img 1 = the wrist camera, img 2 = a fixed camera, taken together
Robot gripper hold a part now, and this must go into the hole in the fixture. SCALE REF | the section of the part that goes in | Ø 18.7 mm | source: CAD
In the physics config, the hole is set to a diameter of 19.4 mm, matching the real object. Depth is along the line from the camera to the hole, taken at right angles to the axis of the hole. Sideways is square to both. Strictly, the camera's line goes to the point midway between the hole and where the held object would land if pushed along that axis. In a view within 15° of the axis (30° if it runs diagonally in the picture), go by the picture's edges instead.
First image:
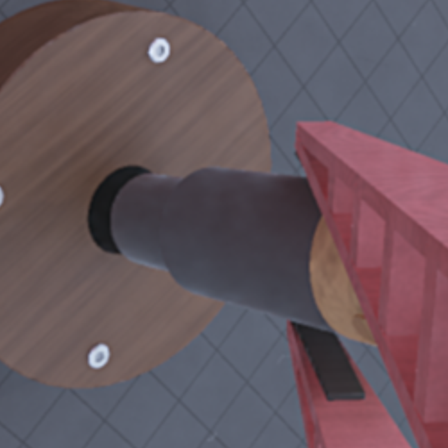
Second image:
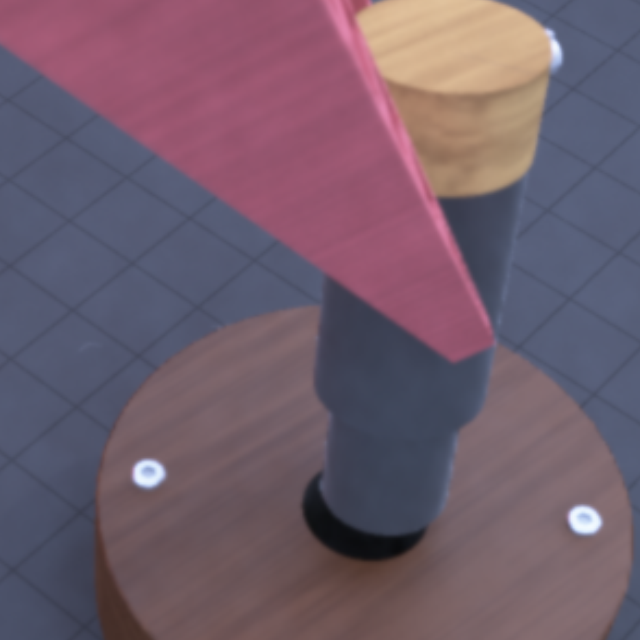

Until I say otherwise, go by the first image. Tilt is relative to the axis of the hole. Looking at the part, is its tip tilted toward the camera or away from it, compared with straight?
away
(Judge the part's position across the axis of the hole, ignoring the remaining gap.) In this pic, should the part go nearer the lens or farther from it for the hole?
Nearer
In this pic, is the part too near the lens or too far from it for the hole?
Too far
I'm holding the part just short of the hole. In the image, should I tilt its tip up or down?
Up
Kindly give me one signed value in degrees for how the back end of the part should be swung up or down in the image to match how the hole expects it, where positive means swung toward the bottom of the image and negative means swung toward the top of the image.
+10°
